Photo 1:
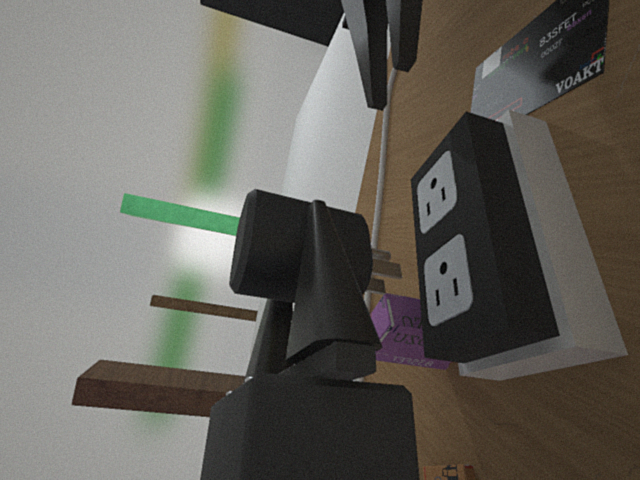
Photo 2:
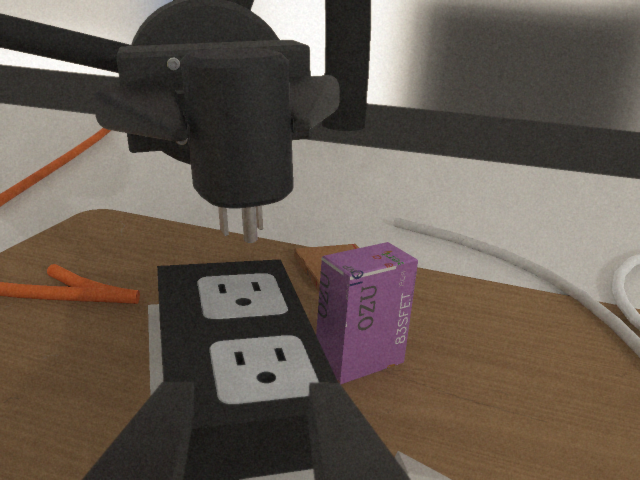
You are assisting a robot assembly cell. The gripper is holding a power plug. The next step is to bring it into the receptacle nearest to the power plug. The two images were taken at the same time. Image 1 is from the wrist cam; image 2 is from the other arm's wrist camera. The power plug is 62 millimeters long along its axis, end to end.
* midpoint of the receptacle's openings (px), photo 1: [445, 280]
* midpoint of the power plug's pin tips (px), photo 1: [390, 269]
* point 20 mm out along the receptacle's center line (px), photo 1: [401, 272]
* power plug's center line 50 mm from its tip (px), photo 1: [270, 245]
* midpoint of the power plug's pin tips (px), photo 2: [245, 235]
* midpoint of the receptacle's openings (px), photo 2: [241, 294]
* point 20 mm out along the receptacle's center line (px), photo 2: [241, 244]
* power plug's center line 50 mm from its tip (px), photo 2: [235, 90]
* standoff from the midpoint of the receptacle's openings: 24.1 mm
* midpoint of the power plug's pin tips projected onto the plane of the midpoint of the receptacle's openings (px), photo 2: [244, 295]
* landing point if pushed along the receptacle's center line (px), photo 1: [443, 279]

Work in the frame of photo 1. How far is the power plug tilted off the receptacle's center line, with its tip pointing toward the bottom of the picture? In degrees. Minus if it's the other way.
0

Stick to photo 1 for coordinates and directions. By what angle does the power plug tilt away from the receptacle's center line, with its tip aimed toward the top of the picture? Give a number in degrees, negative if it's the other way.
0

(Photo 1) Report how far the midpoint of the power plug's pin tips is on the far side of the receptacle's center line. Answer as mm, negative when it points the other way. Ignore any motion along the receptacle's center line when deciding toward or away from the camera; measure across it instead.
1.6

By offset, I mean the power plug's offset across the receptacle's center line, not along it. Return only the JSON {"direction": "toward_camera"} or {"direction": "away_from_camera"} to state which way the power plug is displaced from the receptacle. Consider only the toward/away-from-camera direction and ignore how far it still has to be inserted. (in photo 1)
{"direction": "away_from_camera"}

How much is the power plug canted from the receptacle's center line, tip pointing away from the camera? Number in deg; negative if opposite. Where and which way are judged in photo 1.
5

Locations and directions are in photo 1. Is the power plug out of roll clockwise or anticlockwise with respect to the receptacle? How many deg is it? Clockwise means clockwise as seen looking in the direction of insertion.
anticlockwise, 8 deg

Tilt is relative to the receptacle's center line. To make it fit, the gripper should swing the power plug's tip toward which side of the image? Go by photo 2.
Left

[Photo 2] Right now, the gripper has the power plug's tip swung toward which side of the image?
Right

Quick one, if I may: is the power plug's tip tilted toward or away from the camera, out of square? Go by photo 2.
Toward

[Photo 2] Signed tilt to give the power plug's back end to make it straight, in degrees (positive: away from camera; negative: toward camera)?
-2°
